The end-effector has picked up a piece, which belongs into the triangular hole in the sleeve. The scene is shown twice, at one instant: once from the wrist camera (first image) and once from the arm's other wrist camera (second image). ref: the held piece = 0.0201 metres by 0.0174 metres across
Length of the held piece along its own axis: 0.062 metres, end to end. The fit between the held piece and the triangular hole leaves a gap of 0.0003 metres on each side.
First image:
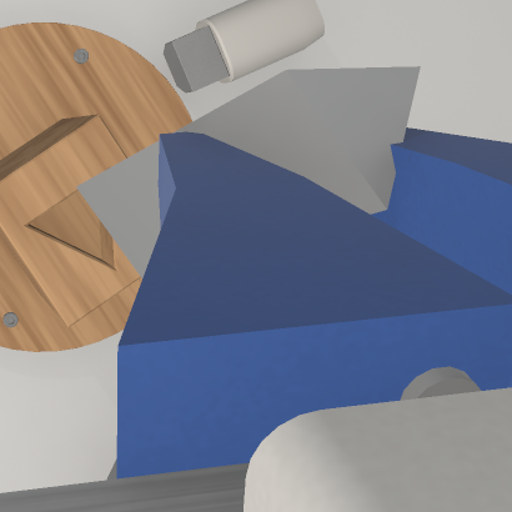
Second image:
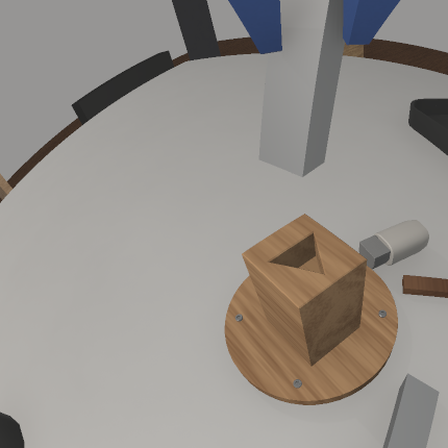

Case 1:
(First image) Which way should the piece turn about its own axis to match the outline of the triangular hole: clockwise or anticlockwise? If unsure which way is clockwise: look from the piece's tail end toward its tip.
Anticlockwise

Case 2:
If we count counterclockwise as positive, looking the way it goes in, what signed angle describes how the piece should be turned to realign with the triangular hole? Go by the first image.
29.1°

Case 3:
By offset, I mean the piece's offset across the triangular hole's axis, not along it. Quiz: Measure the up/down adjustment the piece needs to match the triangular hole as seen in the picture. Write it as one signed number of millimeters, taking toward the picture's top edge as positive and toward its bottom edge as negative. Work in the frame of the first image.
-4.2 mm

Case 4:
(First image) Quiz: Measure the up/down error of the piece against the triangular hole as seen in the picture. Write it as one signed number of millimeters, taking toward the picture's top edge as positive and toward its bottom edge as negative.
+4.2 mm

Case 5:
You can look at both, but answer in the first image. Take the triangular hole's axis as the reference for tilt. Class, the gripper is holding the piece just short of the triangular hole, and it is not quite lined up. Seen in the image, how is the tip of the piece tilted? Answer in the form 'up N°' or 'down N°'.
down 15.4°

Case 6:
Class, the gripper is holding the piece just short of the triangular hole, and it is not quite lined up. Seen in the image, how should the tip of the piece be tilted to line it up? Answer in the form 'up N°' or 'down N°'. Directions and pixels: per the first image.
up 15.4°

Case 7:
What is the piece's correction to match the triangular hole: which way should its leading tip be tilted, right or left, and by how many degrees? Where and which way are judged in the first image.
Right, 13.4 degrees

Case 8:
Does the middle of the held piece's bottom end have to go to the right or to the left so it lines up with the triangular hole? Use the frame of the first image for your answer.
Left
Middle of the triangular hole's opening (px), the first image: (84, 221)
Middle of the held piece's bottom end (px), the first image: (131, 214)
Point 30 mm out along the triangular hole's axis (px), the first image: (114, 235)
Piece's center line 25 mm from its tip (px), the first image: (204, 183)
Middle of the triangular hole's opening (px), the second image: (302, 254)
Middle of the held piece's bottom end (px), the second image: (295, 165)
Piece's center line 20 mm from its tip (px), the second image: (303, 100)
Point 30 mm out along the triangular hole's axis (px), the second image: (291, 189)
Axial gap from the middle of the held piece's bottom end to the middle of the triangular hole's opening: 35.6 mm
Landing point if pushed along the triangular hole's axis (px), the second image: (306, 245)
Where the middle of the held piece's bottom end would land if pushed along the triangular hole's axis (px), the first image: (93, 201)

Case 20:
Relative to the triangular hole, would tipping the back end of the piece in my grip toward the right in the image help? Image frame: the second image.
No
